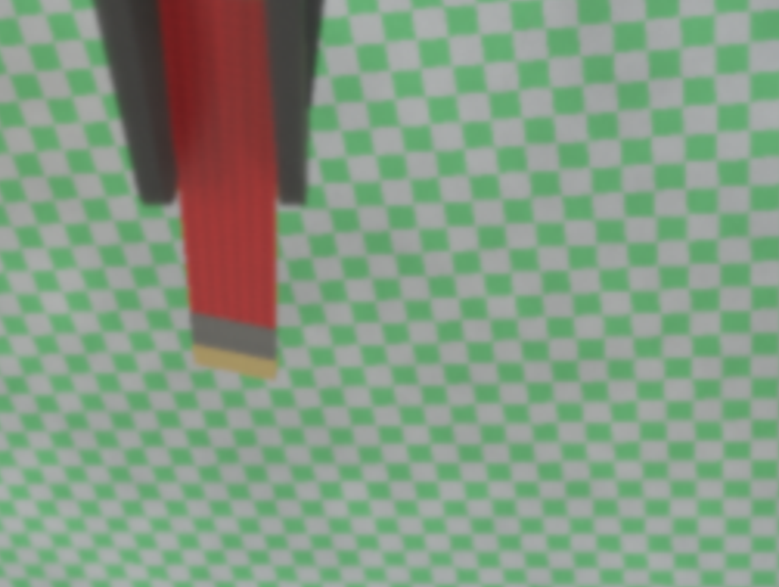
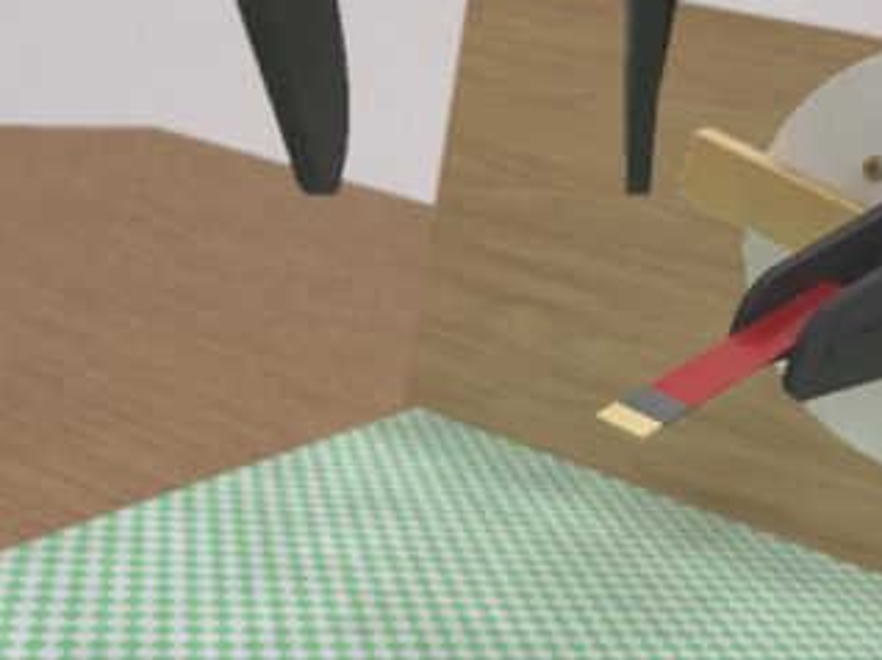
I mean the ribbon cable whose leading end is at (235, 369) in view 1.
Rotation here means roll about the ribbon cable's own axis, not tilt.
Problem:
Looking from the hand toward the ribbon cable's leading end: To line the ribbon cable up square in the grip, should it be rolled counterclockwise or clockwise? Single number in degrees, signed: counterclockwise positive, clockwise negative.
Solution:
12

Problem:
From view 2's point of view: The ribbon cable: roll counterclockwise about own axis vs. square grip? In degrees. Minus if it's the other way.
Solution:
12

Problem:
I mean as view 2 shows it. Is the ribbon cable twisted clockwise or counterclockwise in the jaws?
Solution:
counterclockwise

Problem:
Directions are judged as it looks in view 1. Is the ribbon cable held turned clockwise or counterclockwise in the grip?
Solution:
clockwise
